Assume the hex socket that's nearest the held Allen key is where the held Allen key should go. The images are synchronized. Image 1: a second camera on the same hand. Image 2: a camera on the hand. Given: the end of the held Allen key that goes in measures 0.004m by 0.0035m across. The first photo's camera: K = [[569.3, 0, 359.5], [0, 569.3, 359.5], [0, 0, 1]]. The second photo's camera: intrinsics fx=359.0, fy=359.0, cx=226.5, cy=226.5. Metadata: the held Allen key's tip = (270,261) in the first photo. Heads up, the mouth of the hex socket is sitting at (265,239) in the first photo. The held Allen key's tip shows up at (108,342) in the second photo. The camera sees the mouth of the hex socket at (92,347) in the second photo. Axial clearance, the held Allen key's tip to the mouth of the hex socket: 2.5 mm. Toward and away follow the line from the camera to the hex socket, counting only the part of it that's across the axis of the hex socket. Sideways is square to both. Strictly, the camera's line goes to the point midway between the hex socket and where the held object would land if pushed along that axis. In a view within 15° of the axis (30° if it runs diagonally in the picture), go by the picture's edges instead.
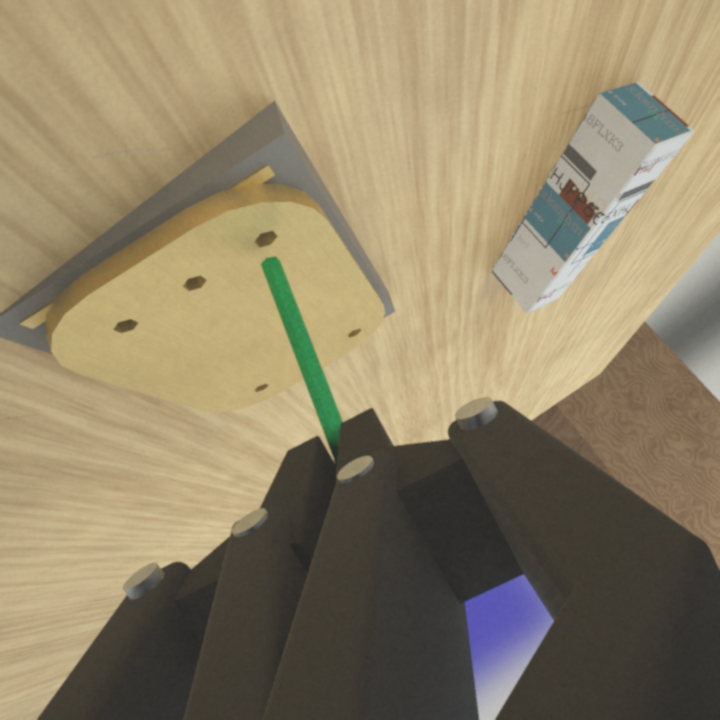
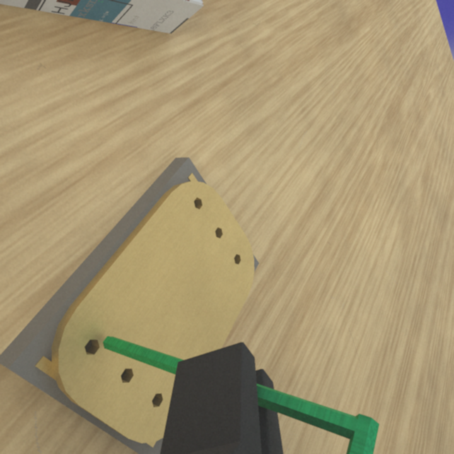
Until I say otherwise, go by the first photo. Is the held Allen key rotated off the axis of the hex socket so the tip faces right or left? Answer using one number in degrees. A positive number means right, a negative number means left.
5
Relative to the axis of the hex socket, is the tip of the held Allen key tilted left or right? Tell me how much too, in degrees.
Right, 5°
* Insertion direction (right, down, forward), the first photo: [-0.44, -0.83, 0.33]
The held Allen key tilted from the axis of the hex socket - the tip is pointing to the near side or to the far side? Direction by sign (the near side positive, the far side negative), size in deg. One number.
1
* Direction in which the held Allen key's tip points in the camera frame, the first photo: [-0.36, -0.87, 0.32]
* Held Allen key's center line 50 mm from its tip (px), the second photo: (250,391)
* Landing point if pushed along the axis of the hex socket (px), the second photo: (103,340)
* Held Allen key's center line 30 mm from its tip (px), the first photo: (323,400)
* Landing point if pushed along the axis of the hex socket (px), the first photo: (264,251)
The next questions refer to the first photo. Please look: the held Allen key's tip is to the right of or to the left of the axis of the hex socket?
Left
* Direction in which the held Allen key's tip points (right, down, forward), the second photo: [-0.79, -0.01, 0.61]
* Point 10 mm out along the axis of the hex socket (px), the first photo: (287,280)
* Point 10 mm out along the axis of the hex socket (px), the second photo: (111,353)
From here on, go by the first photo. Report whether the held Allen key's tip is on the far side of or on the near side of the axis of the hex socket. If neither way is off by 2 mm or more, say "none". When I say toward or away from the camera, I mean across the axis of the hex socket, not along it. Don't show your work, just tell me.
Far side
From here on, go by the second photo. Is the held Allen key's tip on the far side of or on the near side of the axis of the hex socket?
Far side
